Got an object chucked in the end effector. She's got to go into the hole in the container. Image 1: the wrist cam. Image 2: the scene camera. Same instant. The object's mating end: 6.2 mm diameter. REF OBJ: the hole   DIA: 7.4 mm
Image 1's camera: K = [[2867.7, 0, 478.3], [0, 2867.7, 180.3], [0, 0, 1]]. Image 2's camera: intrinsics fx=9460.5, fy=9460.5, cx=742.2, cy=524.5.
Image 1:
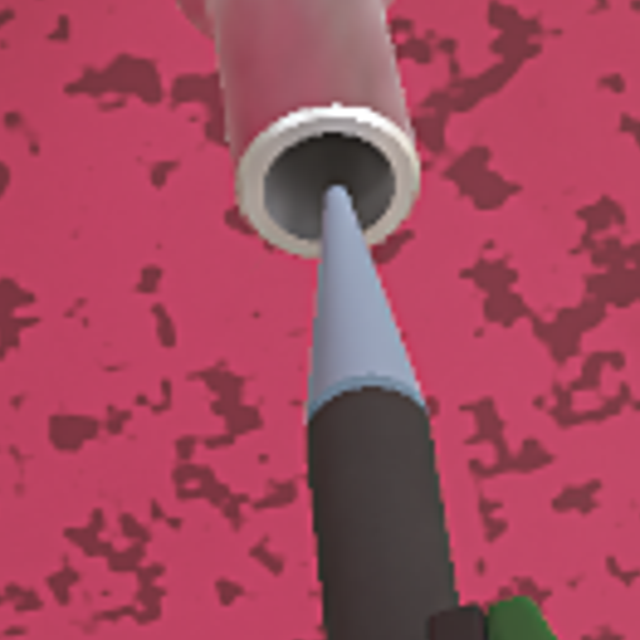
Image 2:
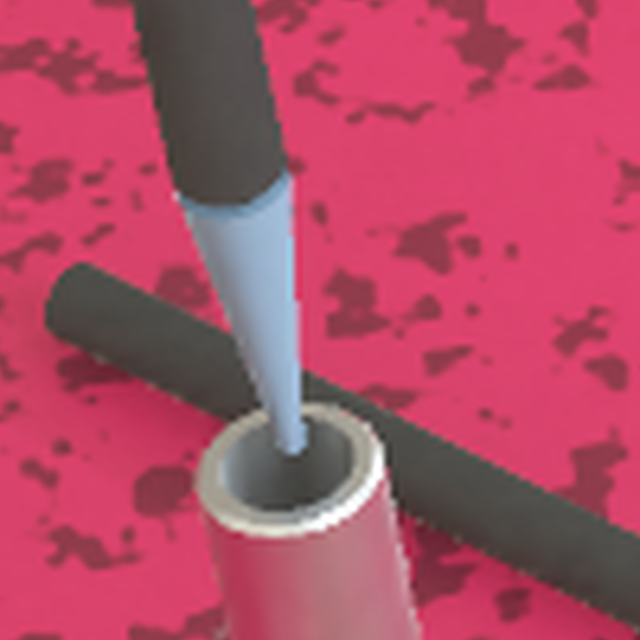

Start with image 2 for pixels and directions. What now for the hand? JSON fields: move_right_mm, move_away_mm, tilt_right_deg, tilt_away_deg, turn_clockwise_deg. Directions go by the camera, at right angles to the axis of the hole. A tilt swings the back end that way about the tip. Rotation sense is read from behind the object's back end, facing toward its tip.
{"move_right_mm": -0.4, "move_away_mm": 0.3, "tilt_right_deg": 1, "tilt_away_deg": -2, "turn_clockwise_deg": 0}
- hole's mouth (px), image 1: (329, 188)
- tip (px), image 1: (336, 195)
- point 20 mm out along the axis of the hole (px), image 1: (371, 416)
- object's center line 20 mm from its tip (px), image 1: (367, 433)
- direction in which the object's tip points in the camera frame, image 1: [-0.12, -0.58, 0.81]
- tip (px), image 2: (292, 447)
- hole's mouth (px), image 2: (288, 464)
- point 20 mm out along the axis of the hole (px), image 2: (230, 194)
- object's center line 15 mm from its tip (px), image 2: (245, 240)
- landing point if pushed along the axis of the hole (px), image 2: (296, 465)
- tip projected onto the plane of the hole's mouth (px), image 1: (333, 181)
